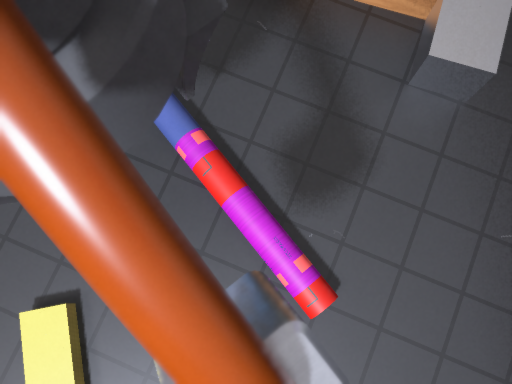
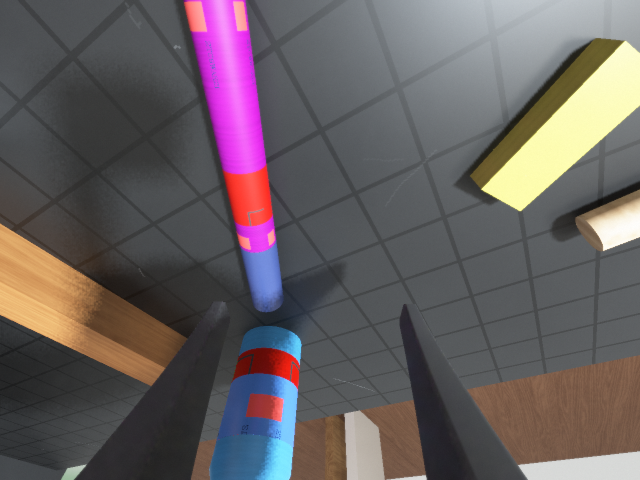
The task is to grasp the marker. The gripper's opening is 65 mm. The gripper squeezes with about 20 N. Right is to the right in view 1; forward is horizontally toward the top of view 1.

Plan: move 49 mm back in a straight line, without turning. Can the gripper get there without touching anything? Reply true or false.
true
